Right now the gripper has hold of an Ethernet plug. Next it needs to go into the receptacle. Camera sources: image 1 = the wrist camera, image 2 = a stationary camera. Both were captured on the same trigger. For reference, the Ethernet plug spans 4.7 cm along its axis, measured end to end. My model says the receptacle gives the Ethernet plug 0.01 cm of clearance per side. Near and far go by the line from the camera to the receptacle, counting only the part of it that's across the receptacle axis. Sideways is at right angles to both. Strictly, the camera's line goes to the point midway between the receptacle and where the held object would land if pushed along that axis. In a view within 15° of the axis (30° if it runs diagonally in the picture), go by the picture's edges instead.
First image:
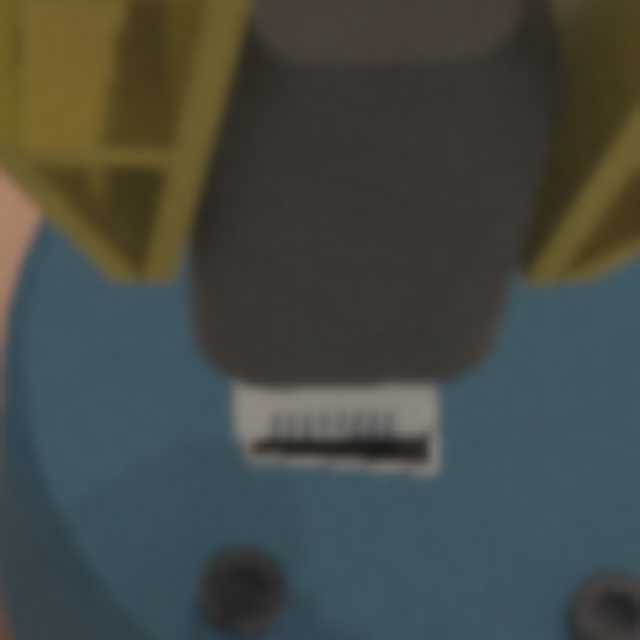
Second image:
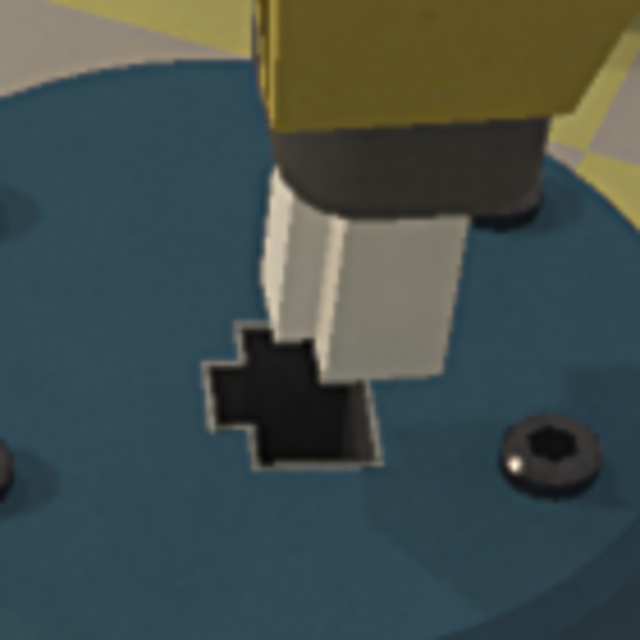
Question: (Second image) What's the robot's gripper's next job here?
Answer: Swing the Ethernet plug's upper end 5° away from the camera, pivoting on its tip. Roll it 4° clockwise, as seen from its upper end. Move the Ethernet plug 0.3 cm left and 0.2 cm away from the camera. Then slide it straight in.
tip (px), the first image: (326, 390)
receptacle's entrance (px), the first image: (340, 414)
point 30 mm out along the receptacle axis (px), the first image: (421, 193)
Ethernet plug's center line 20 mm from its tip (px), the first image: (345, 241)
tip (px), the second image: (365, 305)
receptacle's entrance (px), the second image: (307, 394)
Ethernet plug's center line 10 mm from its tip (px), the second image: (383, 176)
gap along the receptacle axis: 0.9 cm
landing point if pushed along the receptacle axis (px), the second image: (352, 419)
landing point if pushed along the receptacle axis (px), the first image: (307, 445)
